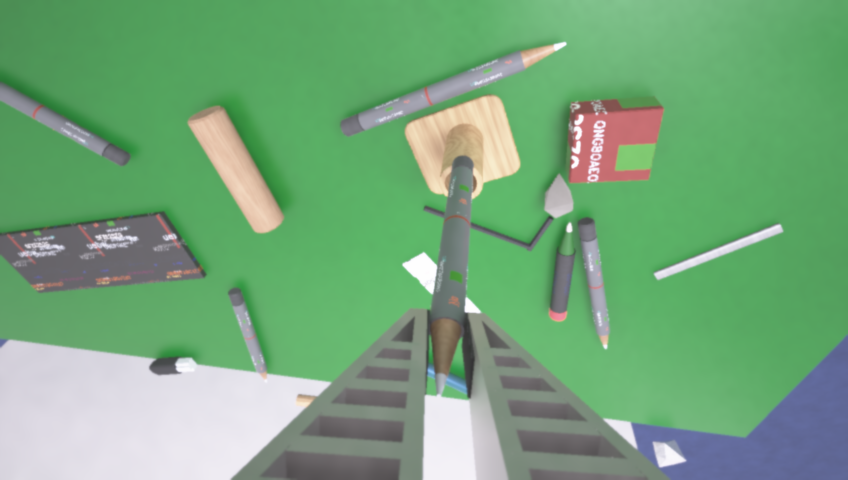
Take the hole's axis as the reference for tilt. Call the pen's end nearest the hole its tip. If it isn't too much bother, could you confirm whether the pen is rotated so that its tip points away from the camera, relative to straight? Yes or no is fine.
Yes

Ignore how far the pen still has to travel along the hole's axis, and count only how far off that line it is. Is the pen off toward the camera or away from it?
toward

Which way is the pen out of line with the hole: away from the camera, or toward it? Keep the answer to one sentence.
It is out of line toward the camera.

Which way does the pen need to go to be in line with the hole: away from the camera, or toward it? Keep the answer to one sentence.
It needs to go away from the camera.
